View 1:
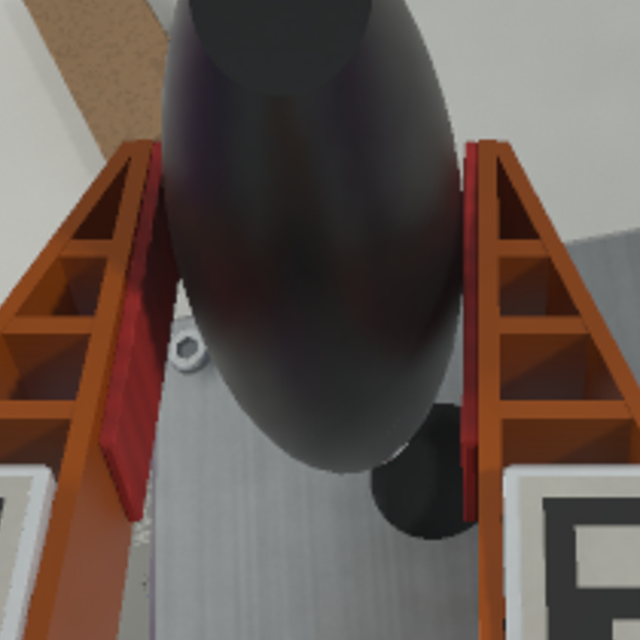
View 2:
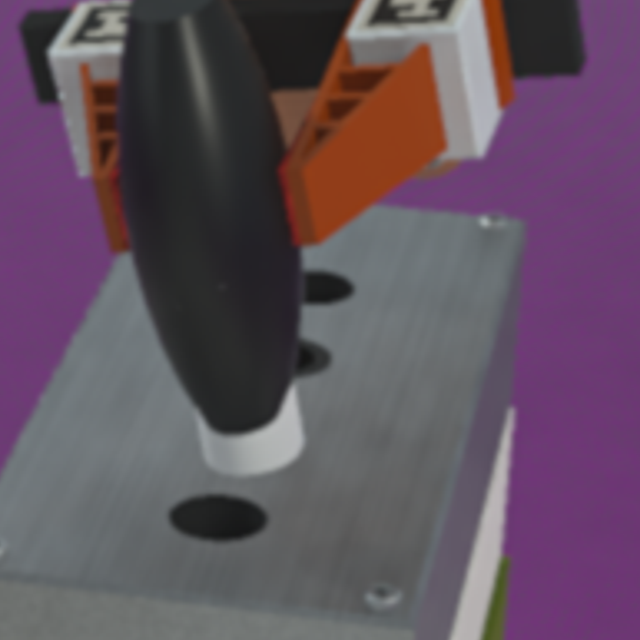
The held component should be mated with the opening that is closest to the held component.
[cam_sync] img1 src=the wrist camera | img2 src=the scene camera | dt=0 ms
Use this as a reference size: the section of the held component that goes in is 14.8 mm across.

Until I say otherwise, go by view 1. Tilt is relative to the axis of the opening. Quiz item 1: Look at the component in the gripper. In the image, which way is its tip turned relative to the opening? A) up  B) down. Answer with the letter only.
B
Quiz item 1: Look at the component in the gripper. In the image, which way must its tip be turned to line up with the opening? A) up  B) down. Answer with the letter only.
A
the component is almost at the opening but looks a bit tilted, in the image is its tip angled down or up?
its tip is angled down.
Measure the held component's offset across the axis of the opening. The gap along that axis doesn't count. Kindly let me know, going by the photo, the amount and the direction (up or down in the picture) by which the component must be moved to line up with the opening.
Down, 2.9 mm
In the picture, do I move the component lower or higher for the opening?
Move it lower in the picture.
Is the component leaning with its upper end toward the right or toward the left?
Its upper end is leaning toward the right.
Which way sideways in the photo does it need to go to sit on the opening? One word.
right
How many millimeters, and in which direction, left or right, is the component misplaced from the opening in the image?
6.1 mm, left
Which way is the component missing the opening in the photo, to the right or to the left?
It's missing it to the left.
